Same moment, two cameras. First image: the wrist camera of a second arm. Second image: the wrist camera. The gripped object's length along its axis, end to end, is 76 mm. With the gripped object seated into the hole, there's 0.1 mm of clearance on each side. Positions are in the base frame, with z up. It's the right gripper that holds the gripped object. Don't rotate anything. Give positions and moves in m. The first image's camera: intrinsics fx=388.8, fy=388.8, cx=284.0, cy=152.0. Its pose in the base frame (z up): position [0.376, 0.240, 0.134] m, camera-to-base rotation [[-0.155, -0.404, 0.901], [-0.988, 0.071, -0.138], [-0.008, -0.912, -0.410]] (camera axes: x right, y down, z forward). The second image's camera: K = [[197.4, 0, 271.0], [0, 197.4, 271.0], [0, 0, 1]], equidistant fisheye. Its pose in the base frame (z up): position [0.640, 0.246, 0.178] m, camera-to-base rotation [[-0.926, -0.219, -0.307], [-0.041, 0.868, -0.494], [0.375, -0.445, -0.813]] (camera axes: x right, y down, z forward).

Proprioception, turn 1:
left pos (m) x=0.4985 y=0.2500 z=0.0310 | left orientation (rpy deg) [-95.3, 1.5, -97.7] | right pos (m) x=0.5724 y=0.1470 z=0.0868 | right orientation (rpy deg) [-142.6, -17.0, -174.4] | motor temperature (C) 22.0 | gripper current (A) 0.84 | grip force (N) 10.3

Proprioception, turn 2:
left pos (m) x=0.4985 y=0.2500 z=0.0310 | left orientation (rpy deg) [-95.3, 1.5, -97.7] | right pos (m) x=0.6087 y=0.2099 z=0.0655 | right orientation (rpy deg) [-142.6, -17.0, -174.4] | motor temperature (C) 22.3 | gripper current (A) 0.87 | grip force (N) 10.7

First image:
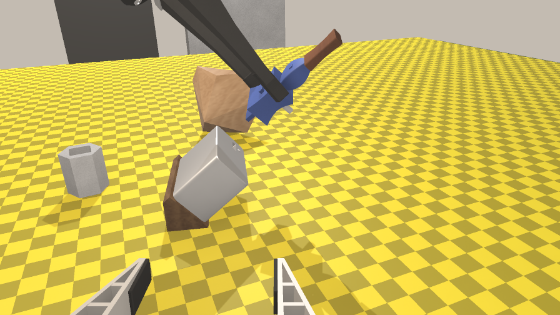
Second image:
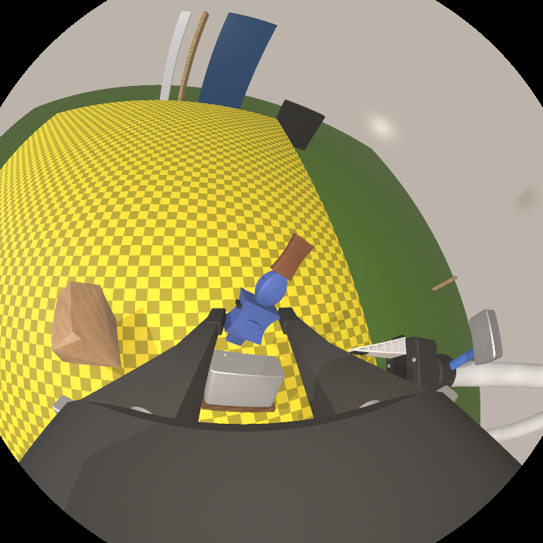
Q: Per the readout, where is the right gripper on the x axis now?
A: 0.6087 m
